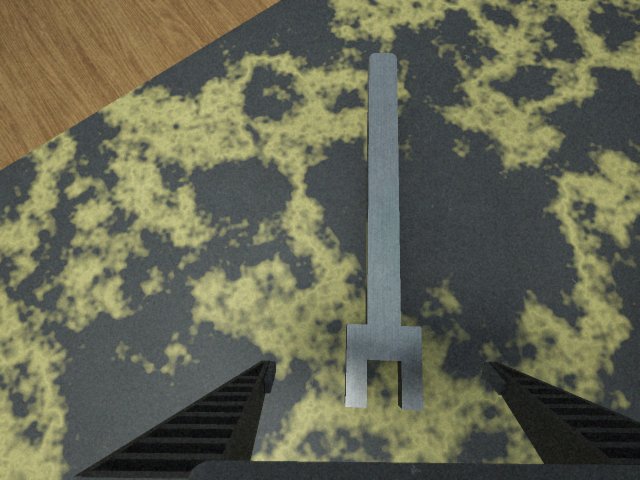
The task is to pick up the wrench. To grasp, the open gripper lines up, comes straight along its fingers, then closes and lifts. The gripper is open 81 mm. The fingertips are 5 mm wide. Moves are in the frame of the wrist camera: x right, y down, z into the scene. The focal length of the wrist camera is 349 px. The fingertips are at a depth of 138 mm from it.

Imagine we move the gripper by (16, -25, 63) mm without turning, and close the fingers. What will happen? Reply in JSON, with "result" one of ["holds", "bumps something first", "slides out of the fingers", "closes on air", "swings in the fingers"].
{"result": "holds"}

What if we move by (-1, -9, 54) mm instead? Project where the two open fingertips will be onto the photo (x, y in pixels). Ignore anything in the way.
(286, 314) and (434, 314)

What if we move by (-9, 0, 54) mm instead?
(271, 331) and (419, 331)
